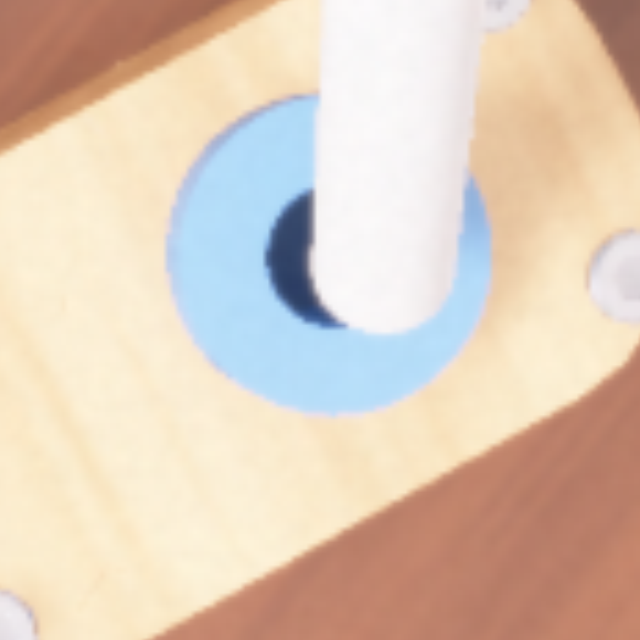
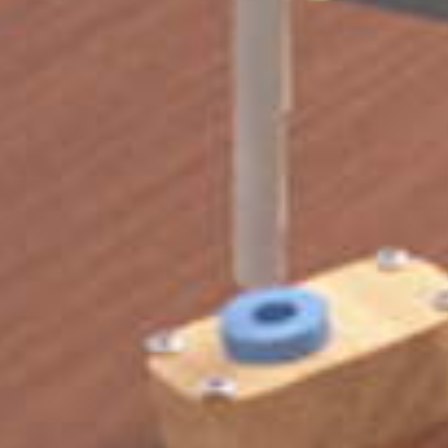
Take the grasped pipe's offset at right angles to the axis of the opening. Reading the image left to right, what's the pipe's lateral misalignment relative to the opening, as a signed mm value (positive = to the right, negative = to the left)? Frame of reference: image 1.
+1.4 mm
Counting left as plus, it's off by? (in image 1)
-1.4 mm
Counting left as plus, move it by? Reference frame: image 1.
1.4 mm
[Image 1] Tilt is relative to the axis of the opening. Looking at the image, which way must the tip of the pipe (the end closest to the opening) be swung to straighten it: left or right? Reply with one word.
left
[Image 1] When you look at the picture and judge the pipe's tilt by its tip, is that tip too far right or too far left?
The tip is too far right.
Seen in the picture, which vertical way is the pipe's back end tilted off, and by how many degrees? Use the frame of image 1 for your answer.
Up, 27.1°
